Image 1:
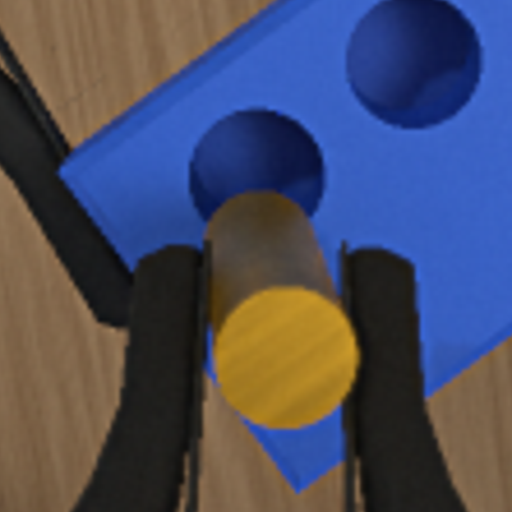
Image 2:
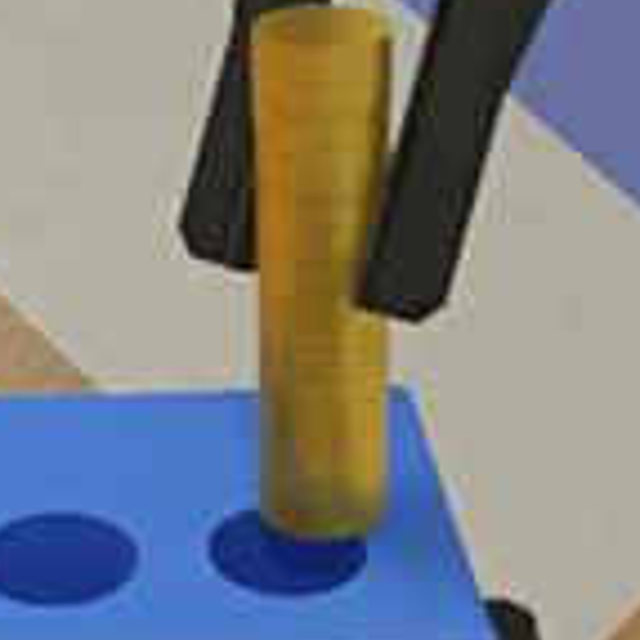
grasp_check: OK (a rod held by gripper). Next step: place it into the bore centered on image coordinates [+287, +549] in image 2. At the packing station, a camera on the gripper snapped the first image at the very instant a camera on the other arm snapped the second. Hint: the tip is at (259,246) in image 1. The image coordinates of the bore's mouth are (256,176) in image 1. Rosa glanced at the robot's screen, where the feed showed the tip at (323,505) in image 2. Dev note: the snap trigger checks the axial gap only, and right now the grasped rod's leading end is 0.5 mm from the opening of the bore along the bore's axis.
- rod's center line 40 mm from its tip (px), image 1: (285,356)
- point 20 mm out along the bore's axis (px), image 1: (253,215)
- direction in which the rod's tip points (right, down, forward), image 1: [-0.09, -0.02, 1.00]
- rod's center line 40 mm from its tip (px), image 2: (323,34)
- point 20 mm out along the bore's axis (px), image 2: (297,325)
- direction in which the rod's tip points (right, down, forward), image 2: [0.01, 0.92, 0.40]
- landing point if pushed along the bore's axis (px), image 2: (322,510)
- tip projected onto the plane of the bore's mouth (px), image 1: (259,245)

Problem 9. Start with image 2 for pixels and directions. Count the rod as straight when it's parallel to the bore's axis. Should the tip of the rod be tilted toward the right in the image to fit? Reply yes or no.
no

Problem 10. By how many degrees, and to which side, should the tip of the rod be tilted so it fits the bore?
3° to the left

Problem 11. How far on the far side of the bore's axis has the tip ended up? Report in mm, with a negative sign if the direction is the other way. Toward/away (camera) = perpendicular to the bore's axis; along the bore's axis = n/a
5.7

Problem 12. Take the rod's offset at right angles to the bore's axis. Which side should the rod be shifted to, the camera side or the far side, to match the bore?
The camera side, 5.7 mm.

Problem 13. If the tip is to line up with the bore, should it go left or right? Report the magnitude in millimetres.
left, 2.7 mm
